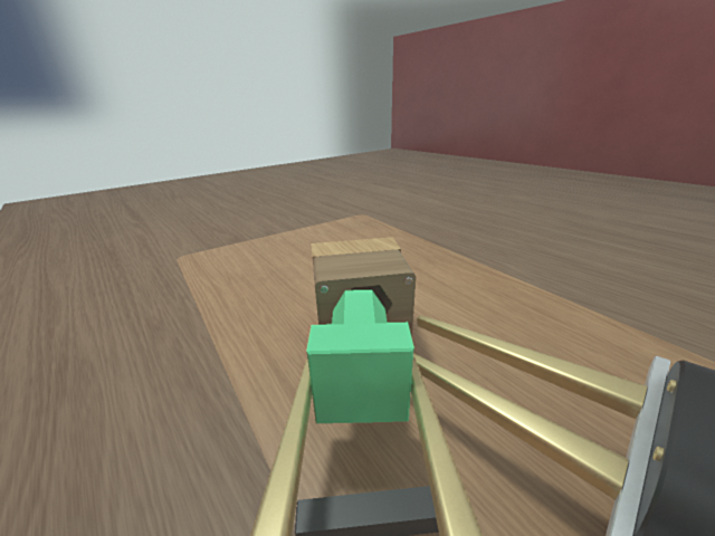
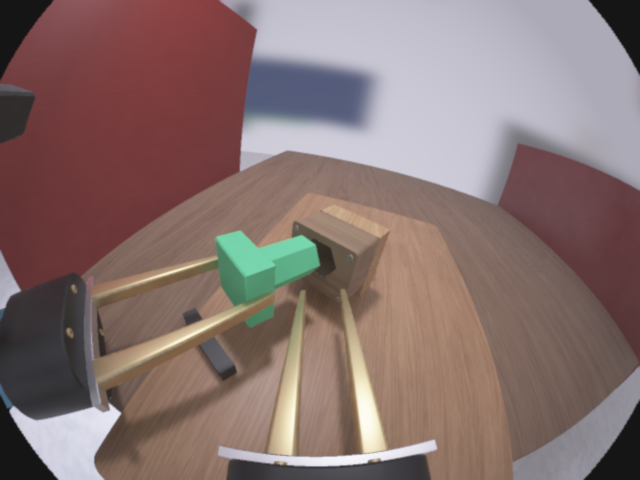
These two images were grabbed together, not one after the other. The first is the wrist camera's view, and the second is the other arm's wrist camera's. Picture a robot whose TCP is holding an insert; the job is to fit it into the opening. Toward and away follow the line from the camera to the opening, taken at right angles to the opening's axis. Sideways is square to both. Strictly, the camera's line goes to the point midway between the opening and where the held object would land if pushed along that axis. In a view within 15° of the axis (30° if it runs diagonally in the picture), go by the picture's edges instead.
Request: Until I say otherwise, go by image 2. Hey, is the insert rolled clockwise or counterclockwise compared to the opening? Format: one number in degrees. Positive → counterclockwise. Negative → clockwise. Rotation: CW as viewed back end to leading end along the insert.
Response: 0.0
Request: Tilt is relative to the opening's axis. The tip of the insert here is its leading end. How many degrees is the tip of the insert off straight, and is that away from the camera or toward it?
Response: 4.6°, toward the camera
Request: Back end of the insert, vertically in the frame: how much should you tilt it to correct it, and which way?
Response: 6.5°, down
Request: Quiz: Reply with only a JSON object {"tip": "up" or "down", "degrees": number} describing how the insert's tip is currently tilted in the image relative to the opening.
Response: {"tip": "down", "degrees": 6.5}
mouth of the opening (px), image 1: (366, 306)
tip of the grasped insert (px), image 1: (359, 309)
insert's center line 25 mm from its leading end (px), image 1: (359, 334)
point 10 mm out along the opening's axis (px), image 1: (369, 315)
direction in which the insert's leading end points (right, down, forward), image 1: [-0.01, -0.47, 0.88]
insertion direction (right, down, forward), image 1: [-0.15, -0.47, 0.87]
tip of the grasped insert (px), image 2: (306, 254)
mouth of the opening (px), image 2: (318, 258)
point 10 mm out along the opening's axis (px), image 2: (310, 263)
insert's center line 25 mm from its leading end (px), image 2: (280, 264)
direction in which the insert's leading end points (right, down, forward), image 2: [0.71, -0.24, 0.66]
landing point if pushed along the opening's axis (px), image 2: (313, 250)
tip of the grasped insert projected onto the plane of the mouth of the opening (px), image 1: (356, 301)
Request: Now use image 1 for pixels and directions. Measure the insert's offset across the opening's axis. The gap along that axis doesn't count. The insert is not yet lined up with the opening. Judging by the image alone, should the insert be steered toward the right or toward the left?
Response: Toward the right
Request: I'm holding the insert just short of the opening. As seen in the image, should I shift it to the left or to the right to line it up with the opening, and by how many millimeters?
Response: To the right, 5 mm
